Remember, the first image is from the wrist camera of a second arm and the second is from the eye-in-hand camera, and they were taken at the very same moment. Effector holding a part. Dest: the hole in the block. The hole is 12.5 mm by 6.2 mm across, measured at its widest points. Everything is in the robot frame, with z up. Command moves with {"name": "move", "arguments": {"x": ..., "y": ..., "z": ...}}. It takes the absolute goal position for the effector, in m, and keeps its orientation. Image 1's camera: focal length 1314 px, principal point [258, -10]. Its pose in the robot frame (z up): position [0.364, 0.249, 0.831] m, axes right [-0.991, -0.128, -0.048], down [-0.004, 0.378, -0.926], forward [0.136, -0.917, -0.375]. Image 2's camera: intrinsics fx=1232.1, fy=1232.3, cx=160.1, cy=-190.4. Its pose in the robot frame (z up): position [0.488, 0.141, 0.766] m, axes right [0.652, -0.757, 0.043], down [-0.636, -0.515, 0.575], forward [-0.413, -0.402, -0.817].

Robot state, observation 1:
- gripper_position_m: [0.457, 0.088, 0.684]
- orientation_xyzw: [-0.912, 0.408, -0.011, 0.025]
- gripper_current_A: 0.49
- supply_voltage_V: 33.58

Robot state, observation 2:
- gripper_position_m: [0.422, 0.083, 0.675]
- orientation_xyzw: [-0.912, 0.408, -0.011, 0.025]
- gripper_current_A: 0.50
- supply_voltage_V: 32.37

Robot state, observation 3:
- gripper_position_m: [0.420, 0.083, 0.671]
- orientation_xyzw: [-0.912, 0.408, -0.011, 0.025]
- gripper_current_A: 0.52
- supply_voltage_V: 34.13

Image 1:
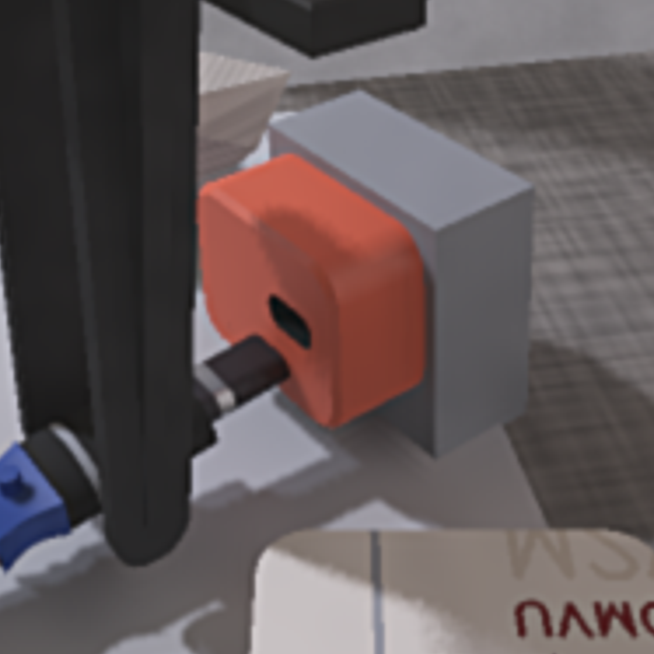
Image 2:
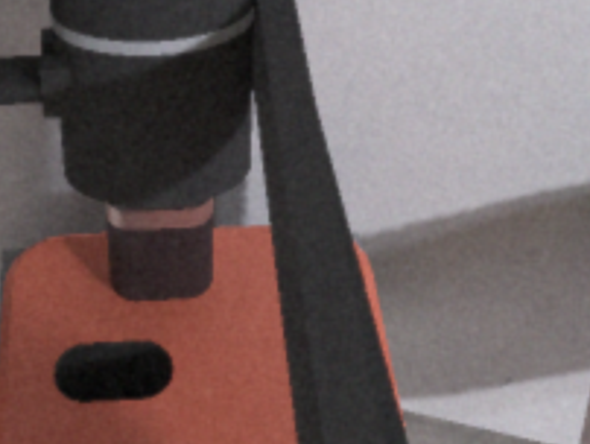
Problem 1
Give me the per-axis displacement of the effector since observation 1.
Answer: [-0.037, -0.005, -0.013]
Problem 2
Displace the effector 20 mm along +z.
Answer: {"name": "move", "arguments": {"x": 0.420, "y": 0.083, "z": 0.691}}
